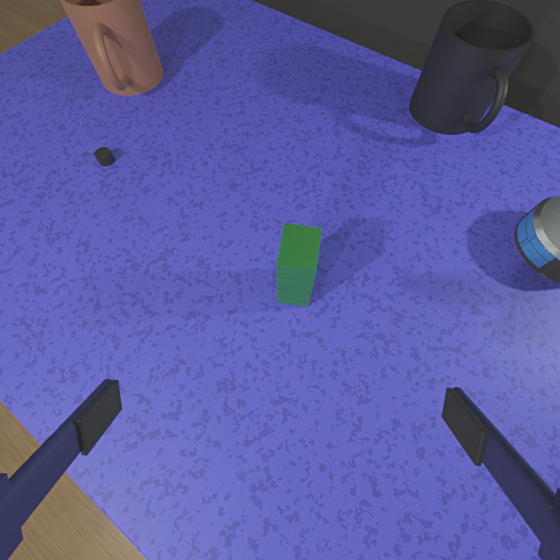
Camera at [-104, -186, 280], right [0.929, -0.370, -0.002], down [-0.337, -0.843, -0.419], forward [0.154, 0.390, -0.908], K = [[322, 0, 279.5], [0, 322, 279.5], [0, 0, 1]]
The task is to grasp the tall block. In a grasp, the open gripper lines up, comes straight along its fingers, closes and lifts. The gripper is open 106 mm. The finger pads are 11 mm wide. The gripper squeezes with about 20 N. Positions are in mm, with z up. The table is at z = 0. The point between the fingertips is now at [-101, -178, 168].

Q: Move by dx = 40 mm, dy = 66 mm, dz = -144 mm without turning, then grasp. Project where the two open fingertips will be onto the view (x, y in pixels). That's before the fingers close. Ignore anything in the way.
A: [232, 314] and [359, 317]

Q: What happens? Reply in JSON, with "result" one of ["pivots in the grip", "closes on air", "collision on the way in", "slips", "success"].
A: {"result": "closes on air"}
